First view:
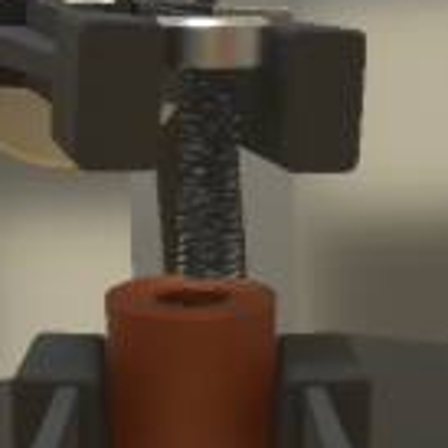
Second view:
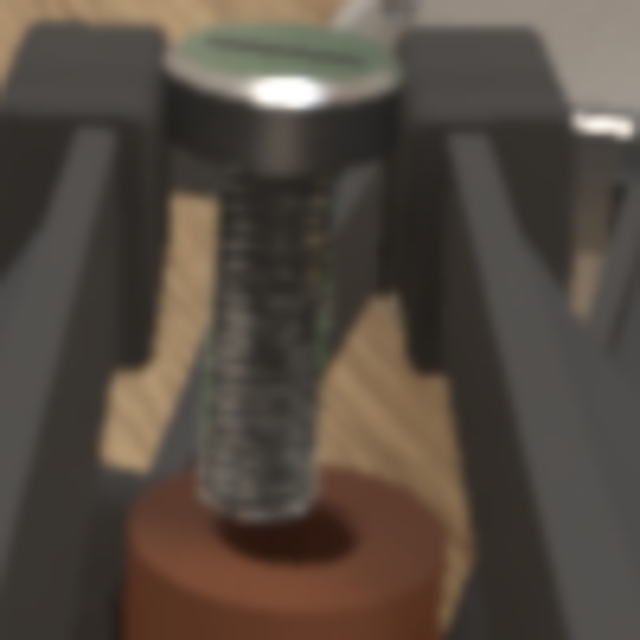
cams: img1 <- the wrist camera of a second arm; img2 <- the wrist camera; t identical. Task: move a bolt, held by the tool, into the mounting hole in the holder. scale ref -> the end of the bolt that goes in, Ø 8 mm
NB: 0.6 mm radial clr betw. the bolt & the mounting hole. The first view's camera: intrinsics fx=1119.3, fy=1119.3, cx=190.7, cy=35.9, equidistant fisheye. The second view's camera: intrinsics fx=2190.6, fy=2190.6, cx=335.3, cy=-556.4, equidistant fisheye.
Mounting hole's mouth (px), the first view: [191, 295]
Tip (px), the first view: [209, 274]
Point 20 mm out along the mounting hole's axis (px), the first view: [191, 137]
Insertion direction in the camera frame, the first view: [0.00, 1.00, 0.04]
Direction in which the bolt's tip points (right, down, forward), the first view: [0.00, 1.00, 0.04]
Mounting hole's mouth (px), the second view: [289, 530]
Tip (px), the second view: [256, 494]
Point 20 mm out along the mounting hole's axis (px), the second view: [307, 266]
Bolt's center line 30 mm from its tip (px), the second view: [283, 83]
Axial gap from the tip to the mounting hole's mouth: 2.6 mm
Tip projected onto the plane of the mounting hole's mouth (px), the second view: [254, 527]
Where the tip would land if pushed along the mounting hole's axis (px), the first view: [209, 294]
